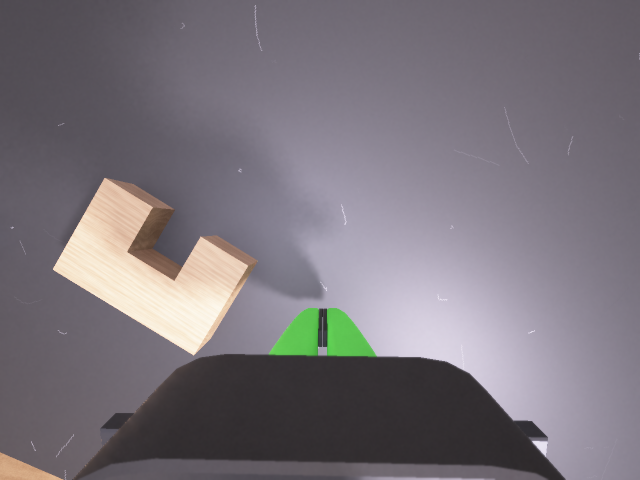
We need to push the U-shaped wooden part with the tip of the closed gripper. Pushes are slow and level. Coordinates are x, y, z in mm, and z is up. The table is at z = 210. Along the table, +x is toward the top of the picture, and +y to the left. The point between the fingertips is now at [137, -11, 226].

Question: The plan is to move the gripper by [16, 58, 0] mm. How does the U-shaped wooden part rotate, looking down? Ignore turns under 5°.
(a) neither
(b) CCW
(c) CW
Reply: a
